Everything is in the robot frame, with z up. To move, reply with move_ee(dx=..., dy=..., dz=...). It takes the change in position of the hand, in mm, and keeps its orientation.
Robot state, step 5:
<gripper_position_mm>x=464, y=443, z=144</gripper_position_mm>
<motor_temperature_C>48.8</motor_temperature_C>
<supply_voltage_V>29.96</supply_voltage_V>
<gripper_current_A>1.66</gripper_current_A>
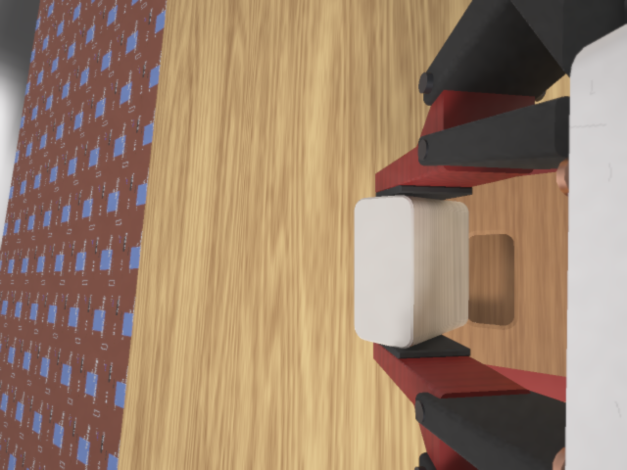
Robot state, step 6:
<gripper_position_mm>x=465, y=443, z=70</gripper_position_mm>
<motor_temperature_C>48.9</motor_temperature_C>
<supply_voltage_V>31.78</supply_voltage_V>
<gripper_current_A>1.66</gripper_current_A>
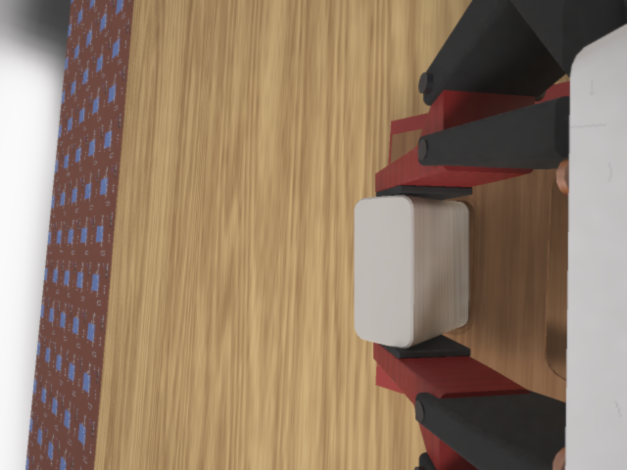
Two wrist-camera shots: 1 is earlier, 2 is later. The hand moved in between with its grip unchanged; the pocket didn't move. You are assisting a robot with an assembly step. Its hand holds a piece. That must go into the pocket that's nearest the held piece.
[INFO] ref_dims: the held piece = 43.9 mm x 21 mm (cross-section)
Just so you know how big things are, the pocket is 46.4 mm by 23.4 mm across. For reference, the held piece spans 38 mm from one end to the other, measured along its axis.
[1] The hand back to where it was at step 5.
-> move_ee(dx=-1, dy=0, dz=74)
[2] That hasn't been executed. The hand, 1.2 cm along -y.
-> move_ee(dx=0, dy=-12, dz=0)
